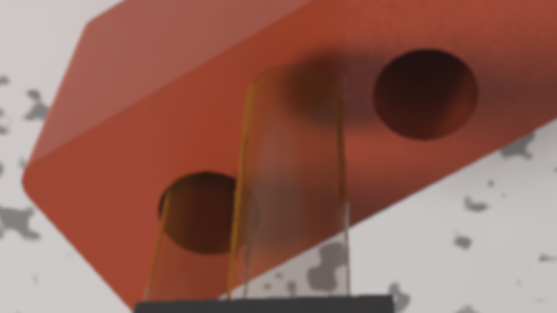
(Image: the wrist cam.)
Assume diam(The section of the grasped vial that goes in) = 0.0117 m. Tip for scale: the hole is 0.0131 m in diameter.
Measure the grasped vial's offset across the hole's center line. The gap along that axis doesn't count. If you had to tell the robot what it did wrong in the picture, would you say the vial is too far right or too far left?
I'd say it's too far left.
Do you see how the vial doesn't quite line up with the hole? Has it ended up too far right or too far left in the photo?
It's ended up too far left.
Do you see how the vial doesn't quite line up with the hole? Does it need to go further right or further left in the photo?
It needs to go further right.
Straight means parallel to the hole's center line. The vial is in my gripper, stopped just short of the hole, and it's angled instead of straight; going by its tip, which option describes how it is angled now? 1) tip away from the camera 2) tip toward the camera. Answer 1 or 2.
2
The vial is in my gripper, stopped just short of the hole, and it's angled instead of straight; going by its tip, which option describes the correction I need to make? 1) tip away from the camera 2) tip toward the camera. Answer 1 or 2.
1
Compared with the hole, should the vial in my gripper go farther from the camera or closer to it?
It should go farther from the camera.
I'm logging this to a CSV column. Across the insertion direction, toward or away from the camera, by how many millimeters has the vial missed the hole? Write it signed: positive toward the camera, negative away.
2
